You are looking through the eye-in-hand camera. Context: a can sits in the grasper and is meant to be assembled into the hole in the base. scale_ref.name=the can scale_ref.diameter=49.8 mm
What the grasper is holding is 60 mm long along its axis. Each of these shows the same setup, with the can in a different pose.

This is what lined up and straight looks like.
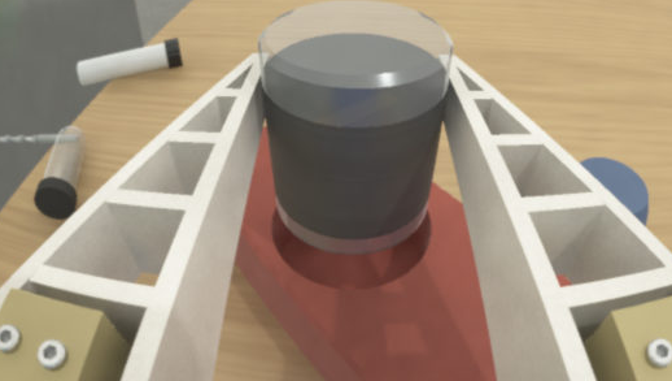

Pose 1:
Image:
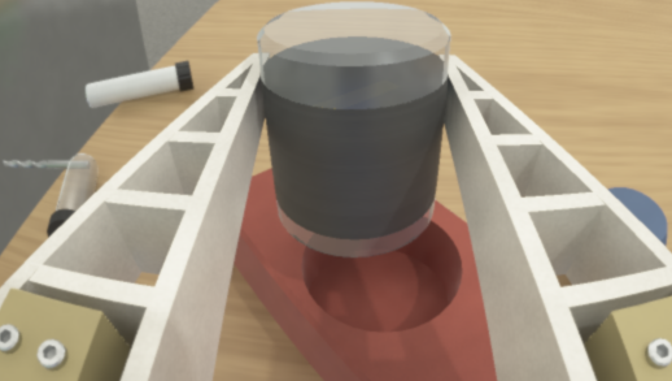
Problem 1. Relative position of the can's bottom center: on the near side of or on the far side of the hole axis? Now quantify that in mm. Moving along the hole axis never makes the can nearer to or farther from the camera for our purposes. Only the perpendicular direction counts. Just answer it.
4.8 mm to the far side
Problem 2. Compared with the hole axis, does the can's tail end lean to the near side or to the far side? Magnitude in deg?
4.8° to the far side
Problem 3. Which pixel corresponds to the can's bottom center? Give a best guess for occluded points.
(355, 204)
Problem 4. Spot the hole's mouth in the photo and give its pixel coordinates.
(382, 262)
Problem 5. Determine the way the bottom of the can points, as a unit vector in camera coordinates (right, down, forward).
[0.02, 0.90, 0.43]

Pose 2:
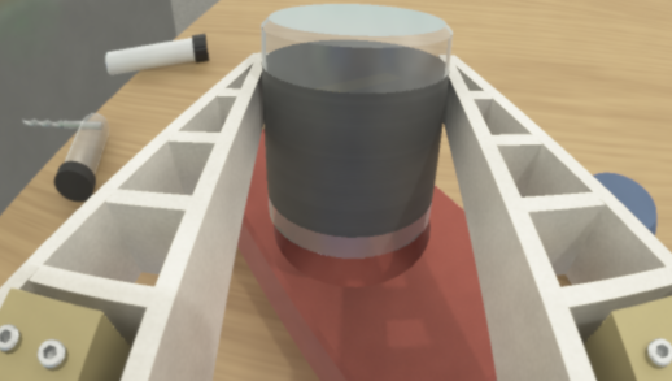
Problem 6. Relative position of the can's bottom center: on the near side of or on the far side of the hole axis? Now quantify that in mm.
10.8 mm to the near side
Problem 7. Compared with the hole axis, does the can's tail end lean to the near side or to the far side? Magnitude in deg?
11.8° to the far side
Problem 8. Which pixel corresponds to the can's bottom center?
(349, 209)
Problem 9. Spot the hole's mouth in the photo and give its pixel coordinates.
(352, 221)
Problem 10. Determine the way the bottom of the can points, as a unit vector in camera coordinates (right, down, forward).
[-0.03, 0.94, 0.34]

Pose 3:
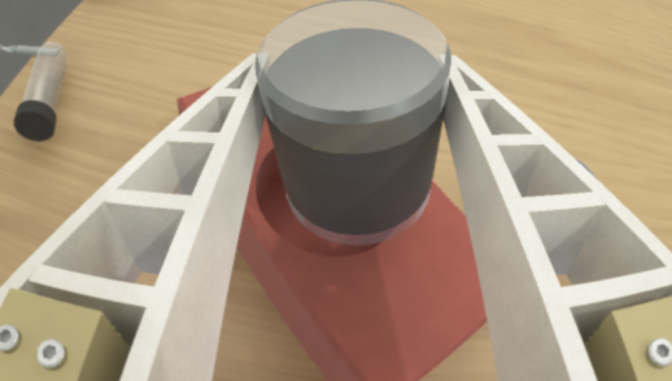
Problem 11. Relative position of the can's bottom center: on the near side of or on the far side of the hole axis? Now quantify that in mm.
2.9 mm to the near side
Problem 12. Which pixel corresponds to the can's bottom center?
(358, 184)
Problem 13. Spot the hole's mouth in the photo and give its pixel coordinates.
(331, 187)
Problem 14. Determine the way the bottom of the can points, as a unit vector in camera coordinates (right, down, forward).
[0.05, 0.73, 0.68]

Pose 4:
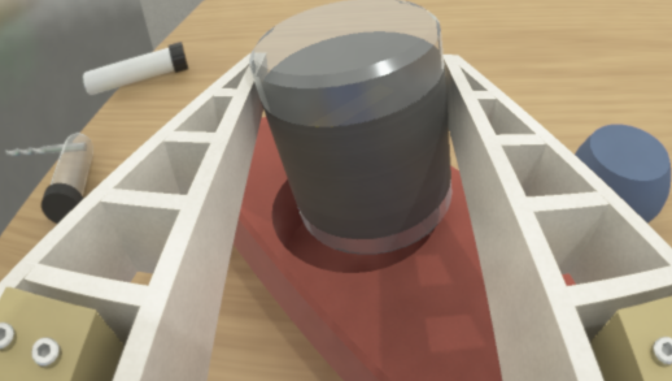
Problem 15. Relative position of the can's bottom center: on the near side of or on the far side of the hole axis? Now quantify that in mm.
0.4 mm to the near side
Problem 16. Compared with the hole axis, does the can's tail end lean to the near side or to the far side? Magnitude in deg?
0.8° to the far side
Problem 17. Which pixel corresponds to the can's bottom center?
(375, 197)
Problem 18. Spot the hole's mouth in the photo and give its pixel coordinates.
(355, 203)
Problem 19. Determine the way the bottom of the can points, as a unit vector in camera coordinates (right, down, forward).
[0.18, 0.85, 0.50]

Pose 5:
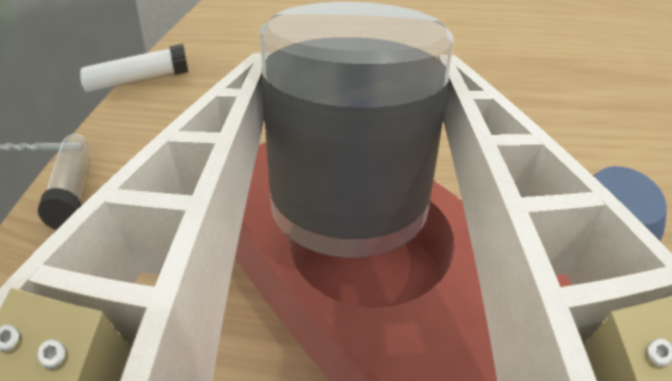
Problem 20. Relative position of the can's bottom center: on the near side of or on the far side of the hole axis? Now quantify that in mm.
1.1 mm to the far side
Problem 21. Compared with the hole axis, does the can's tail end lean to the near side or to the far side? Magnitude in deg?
6.8° to the far side
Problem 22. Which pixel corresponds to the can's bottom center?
(349, 205)
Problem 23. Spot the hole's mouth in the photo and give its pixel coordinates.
(372, 236)
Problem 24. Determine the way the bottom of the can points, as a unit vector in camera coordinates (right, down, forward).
[-0.03, 0.91, 0.41]

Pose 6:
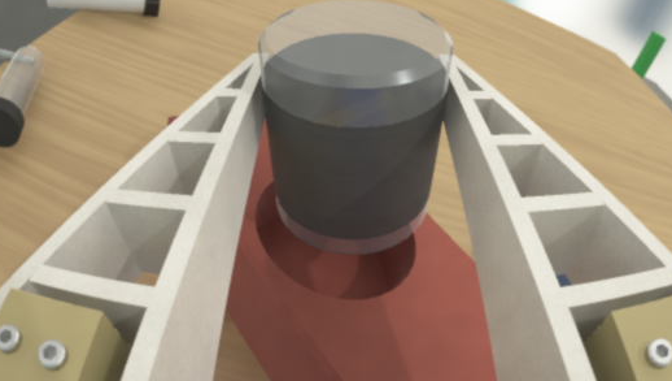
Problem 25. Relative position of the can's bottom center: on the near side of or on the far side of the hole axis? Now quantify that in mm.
6.2 mm to the far side
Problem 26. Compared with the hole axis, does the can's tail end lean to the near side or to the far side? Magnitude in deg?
6.5° to the near side
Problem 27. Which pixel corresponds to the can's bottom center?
(352, 198)
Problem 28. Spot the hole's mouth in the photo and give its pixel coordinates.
(338, 226)
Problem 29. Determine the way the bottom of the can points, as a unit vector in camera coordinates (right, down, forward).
[-0.01, 0.85, 0.53]

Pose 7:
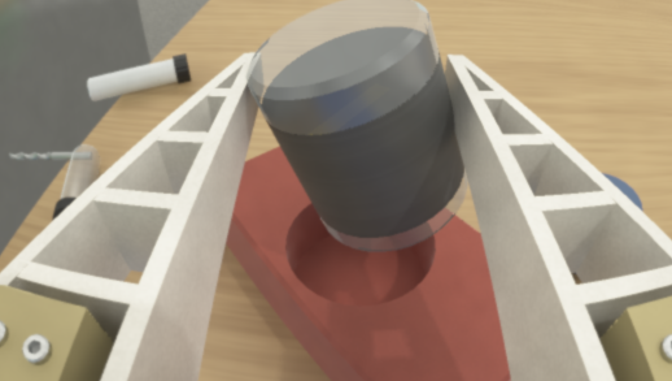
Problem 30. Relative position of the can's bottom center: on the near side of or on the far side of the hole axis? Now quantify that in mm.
0.5 mm to the near side
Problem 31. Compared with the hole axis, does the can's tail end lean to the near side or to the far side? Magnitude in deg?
2.0° to the near side
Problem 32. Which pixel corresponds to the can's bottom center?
(393, 192)
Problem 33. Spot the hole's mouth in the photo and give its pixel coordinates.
(360, 241)
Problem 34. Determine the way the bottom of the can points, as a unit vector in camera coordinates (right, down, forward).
[0.33, 0.80, 0.50]
